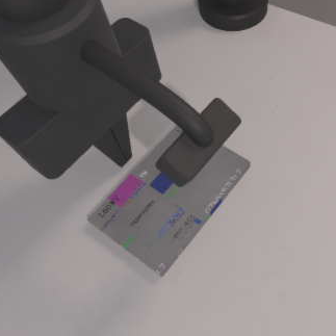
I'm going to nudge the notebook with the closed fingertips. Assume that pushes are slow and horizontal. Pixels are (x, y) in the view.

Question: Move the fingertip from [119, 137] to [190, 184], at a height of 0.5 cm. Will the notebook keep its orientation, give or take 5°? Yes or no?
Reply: No
